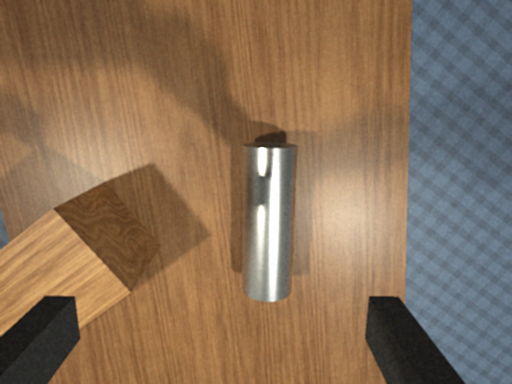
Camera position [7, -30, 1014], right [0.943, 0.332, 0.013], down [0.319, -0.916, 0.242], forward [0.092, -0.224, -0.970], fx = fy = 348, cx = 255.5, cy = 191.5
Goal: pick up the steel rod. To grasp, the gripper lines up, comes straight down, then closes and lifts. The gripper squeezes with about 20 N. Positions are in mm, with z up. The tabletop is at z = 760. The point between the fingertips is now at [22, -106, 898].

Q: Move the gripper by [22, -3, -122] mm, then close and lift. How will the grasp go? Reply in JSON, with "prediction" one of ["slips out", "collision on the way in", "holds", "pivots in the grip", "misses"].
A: {"prediction": "holds"}

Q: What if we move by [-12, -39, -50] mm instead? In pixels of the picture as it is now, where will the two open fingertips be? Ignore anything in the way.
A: [86, 314] and [286, 314]

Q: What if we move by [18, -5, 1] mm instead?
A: [122, 341] and [403, 340]

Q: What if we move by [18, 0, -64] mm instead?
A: [167, 257] and [358, 257]

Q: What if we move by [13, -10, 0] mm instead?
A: [107, 344] and [385, 344]

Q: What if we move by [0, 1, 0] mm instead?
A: [81, 311] and [366, 312]

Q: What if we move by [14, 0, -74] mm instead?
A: [164, 247] and [347, 248]

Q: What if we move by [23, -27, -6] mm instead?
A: [127, 376] and [384, 375]
